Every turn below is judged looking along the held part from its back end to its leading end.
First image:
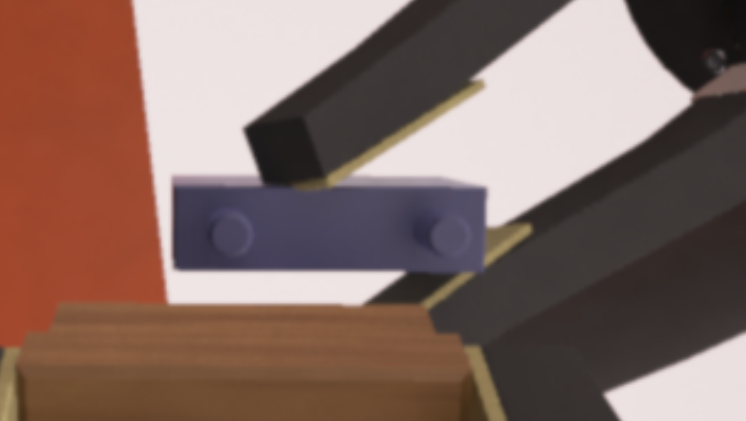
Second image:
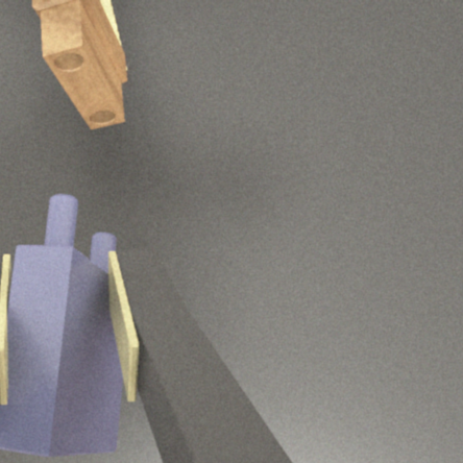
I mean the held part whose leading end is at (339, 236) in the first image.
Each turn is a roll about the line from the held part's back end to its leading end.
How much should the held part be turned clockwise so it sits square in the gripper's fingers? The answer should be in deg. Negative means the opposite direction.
21.8
